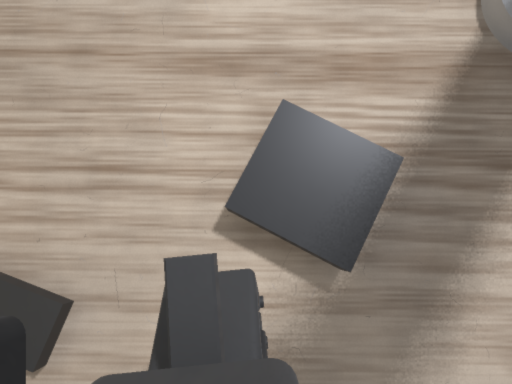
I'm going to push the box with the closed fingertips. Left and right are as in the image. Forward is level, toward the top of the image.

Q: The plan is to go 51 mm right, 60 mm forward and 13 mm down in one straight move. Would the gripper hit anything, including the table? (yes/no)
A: yes
